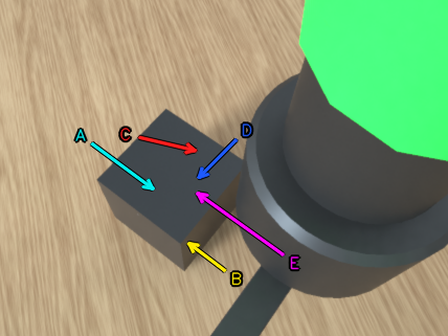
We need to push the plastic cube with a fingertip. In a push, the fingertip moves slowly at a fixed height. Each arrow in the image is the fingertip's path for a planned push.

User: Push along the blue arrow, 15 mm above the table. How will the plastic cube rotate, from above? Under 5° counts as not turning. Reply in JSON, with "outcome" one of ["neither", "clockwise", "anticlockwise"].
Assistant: {"outcome": "neither"}
